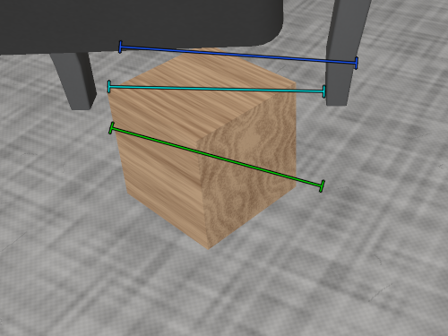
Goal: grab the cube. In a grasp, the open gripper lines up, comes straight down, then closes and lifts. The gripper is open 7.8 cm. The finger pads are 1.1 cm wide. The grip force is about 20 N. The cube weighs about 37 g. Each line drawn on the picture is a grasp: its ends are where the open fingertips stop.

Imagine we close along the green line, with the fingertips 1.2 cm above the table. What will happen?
It's held firmly, and lifts cleanly.
